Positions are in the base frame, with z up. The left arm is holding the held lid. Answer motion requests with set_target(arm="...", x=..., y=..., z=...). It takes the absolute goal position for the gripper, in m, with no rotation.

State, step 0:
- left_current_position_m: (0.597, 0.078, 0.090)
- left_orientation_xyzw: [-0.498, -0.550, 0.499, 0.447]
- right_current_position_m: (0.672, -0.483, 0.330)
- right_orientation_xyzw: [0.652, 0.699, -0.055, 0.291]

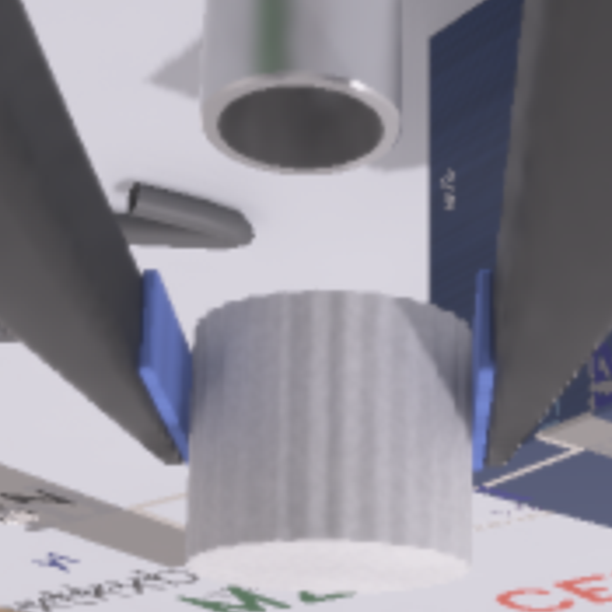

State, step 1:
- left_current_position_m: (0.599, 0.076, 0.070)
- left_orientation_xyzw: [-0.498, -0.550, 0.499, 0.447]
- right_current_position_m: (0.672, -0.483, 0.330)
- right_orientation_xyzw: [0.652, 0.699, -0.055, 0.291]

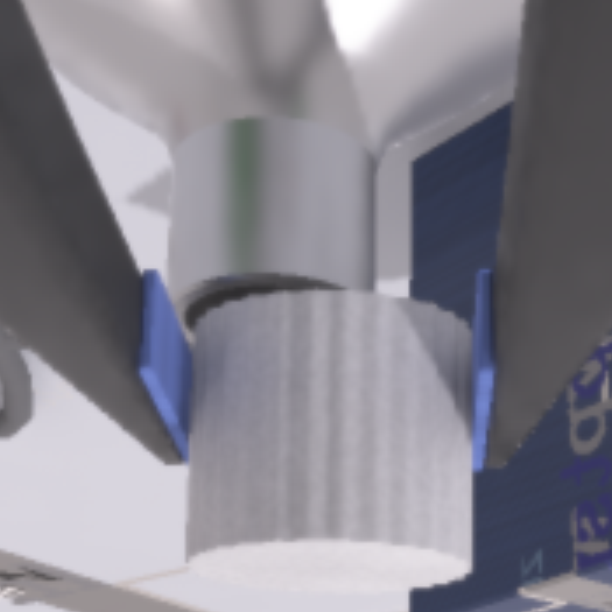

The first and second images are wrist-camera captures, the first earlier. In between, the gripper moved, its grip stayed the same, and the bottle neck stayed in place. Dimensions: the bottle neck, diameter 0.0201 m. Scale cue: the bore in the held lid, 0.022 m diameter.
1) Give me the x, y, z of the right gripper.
(0.672, -0.483, 0.330)

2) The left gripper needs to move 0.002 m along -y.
set_target(arm="left", x=0.599, y=0.074, z=0.070)
